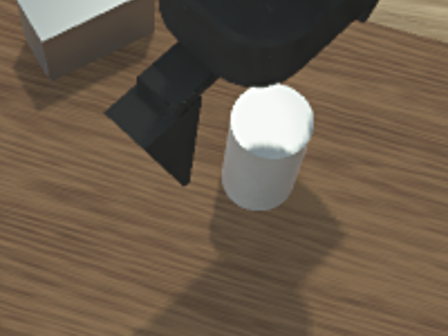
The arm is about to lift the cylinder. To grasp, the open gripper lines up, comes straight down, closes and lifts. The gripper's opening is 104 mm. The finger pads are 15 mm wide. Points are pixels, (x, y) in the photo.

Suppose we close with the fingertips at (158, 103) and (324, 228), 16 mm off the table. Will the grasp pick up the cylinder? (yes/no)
yes
